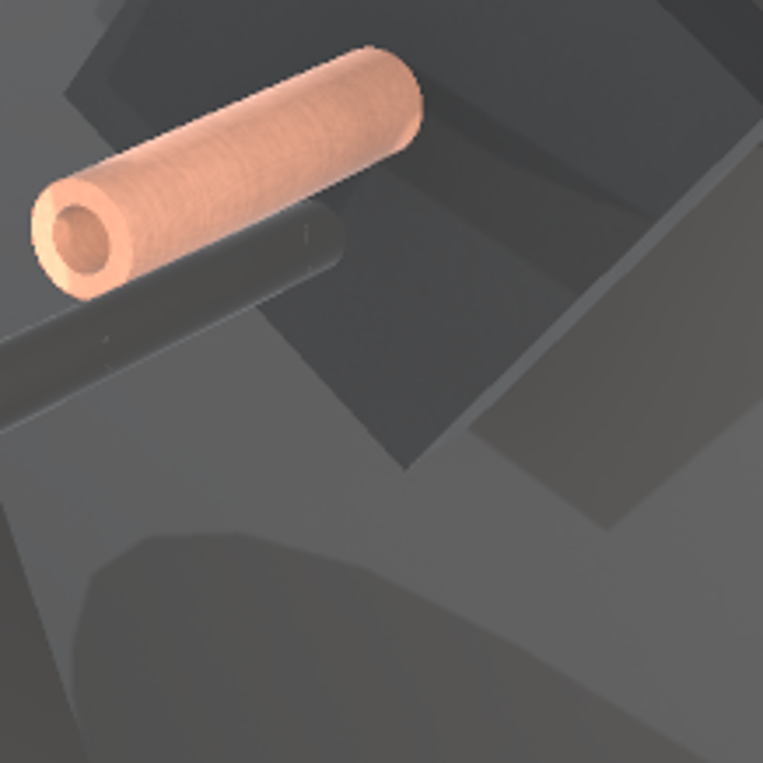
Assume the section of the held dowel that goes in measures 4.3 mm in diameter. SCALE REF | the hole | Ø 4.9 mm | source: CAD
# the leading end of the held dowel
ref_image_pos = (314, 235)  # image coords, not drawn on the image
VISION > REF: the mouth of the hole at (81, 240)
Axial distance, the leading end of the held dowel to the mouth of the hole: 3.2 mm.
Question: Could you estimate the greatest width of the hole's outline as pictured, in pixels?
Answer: 73

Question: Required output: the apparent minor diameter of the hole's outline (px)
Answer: 54

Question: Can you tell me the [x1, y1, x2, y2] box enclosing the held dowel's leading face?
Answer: [283, 200, 345, 269]

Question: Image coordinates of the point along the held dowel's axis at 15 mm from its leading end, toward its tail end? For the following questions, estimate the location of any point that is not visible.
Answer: (167, 305)

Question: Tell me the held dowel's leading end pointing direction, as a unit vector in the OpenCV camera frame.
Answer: [0.67, -0.33, 0.66]

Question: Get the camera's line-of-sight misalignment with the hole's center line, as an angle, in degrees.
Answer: 42.4

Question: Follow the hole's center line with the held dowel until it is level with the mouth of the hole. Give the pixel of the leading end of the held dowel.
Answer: (342, 220)

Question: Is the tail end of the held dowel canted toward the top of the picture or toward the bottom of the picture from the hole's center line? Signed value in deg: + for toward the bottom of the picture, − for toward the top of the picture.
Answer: -1.3

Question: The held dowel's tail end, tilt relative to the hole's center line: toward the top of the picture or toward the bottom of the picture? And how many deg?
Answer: 1.3 degrees up

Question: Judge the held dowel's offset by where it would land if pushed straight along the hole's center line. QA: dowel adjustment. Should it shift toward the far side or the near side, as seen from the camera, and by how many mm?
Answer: Far side, 19.9 mm

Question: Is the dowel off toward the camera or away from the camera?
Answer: toward the camera

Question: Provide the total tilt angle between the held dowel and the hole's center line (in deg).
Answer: 1.9
